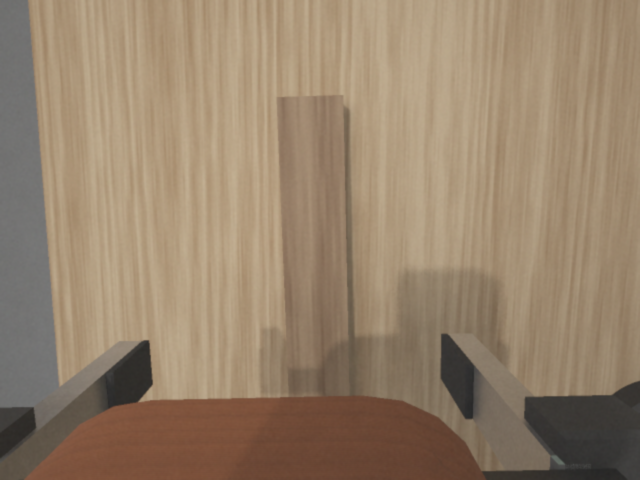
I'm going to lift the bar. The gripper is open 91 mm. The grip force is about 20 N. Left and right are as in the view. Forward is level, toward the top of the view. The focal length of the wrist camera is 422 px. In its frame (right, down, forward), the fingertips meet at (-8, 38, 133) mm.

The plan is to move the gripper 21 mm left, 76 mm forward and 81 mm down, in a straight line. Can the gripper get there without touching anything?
Yes
